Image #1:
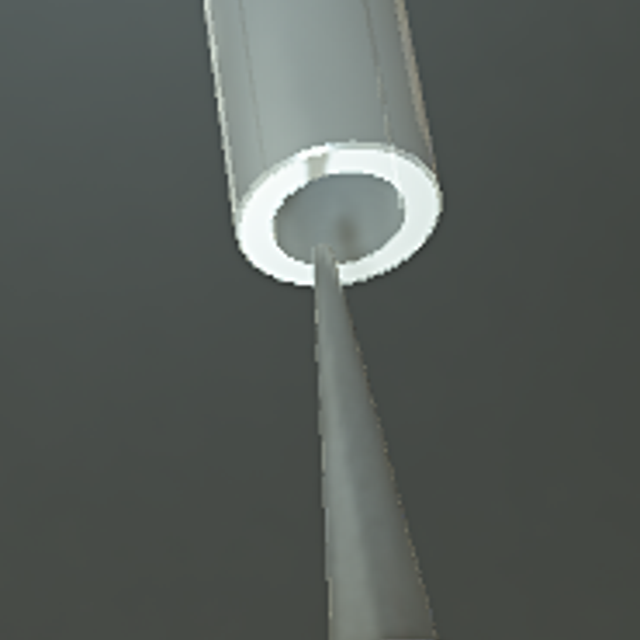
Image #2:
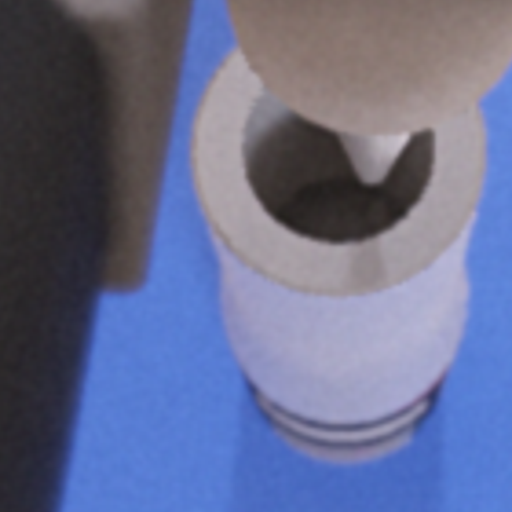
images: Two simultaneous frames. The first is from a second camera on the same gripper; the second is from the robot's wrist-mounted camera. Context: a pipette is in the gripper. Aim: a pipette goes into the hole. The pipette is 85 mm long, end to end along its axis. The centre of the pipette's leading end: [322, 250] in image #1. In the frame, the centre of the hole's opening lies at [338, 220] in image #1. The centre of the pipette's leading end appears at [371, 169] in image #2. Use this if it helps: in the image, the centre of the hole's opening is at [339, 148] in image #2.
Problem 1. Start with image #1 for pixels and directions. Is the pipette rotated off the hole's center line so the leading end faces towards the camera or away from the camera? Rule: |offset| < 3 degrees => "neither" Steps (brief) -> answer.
Leading end at [322, 250]
30 mm back along its center line: [369, 550]
If it were straight, that would be at [370, 550]
The difference has a component of 0.2 px towards the camera
At about 6.78 px/mm, that's 0.2 / 6.78 = 0.0 mm
Its rear end leans asin(0.0 / 30) = 0° that way
So: neither

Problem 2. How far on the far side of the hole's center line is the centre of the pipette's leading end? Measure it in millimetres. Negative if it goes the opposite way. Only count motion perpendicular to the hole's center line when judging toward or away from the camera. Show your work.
Leading end at [322, 250], hole at [338, 220]
Gap along the axis ≈ 4.8 mm
Pushed straight in, it lands at [315, 206]
Its miss has a component of 18.2 px towards the camera
Scale that way ≈ 7.84 px/mm
Offset = 18.2 / 7.84 = 2.3 mm
So: -2.3

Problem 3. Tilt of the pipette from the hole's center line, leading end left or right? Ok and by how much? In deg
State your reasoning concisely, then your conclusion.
Leading end at [322, 250]
30 mm back along its center line: [369, 550]
If it were straight, that would be at [370, 550]
The difference has a component of 0.9 px left
At about 12.87 px/mm, that's 0.9 / 12.87 = 0.1 mm
Its rear end leans asin(0.1 / 30) = 0° that way
So: 0 degrees

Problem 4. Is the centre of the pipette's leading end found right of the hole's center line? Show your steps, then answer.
Leading end at [322, 250], hole at [338, 220]
Gap along the axis ≈ 4.8 mm
Pushed straight in, it lands at [315, 206]
Its miss has a component of 20.8 px left
Scale that way ≈ 11.74 px/mm
Offset = 20.8 / 11.74 = 1.8 mm
So: No
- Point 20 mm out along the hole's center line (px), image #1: [369, 409]
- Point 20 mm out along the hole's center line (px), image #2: [336, 75]
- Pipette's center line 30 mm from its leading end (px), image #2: [376, 52]
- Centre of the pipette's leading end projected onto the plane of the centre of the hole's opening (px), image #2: [371, 183]
